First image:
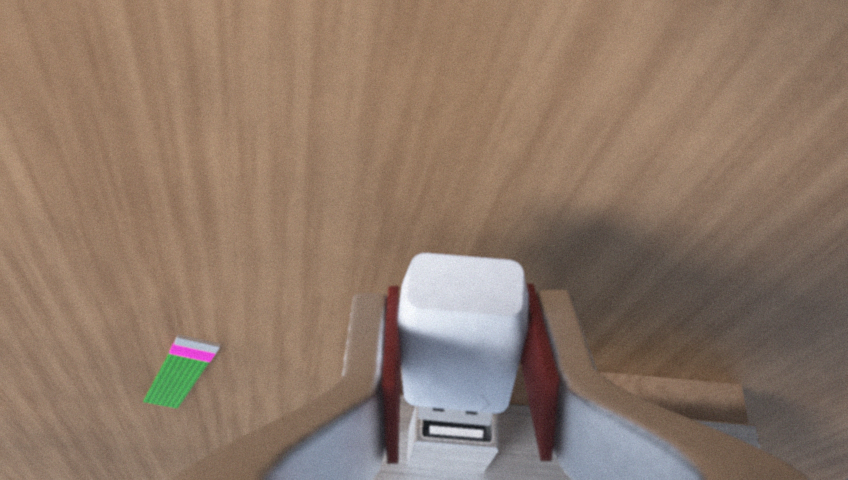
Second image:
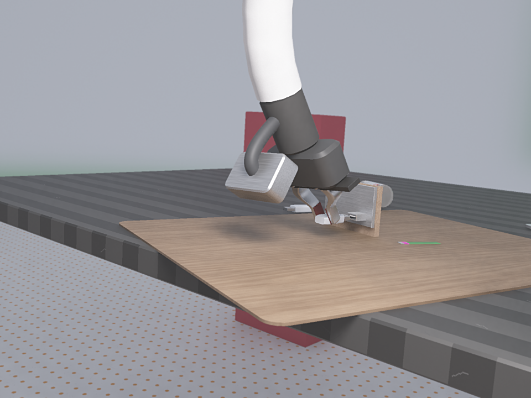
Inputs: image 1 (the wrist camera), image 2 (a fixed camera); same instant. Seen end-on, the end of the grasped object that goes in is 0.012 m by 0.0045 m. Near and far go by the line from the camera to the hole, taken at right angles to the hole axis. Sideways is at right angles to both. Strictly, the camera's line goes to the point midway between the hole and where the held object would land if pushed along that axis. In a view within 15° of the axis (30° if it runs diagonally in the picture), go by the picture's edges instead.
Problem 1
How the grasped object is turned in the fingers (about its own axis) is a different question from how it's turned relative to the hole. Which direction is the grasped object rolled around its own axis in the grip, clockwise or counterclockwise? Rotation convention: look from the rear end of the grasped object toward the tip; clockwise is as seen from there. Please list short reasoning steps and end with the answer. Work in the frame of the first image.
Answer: Across its tip, its midline runs from (419, 406) to (490, 413)
Square in the fingers, that would run from (419, 410) to (490, 409)
So it's rolled about 7° clockwise
=> clockwise
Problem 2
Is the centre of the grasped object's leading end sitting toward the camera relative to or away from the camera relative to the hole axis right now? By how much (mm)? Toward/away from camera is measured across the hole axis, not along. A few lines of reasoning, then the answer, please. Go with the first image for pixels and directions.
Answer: The first image: tip at (455, 409), hole at (457, 425)
The second image: tip at (346, 216), hole at (351, 216)
Let g be the gap along the axis, d the offset away from the first image's camera, and s the offset to the right in the first image
s ≈ -1.5 mm
In the first image it looks 2.2 mm out along the axis: 0.33 g + 0.94 d + 0.02 s = 2.2
In the second image it looks 6.3 mm out along the axis: 0.73 g + 0.39 d + 0.56 s = 6.3
Solving: g = 10.5 mm, d = -1.3 mm
=> toward, 1.3 mm
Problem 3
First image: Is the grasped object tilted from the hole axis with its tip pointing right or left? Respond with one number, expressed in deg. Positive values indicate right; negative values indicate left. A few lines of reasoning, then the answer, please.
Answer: Tip at (455, 409)
30 mm back along its center line: (461, 332)
If it were straight, that would be at (487, 336)
The difference has a component of 24.9 px left
At about 7.57 px/mm, that's 24.9 / 7.57 = 3.3 mm
Its rear end leans asin(3.3 / 30) = 6° that way, so its tip points right
=> 6
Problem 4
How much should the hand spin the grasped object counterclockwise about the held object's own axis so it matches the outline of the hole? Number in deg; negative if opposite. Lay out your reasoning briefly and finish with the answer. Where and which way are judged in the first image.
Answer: Across its tip, its midline runs from (419, 406) to (490, 413)
Matched to the hole, that would run from (419, 408) to (491, 411)
So it's rolled about 3° clockwise
=> 3
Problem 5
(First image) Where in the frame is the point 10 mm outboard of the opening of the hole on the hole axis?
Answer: (465, 407)
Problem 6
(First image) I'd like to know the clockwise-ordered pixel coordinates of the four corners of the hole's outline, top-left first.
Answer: (423, 408), (491, 414), (491, 442), (421, 436)
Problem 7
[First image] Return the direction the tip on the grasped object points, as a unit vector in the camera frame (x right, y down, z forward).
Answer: [0.01, 0.54, 0.84]
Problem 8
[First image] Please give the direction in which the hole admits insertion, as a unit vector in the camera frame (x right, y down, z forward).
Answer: [-0.11, 0.52, 0.85]
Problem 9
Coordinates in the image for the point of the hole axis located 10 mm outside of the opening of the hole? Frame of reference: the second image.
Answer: (345, 217)
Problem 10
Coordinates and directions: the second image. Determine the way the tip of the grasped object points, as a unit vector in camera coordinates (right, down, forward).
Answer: [0.75, -0.06, 0.66]
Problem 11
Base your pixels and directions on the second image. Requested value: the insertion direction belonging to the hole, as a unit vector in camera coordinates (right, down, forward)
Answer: [0.82, -0.03, 0.57]
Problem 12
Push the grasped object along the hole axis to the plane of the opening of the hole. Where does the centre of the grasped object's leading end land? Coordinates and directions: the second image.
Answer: (353, 216)
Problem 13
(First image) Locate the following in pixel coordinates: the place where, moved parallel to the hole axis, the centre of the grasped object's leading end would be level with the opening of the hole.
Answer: (446, 428)
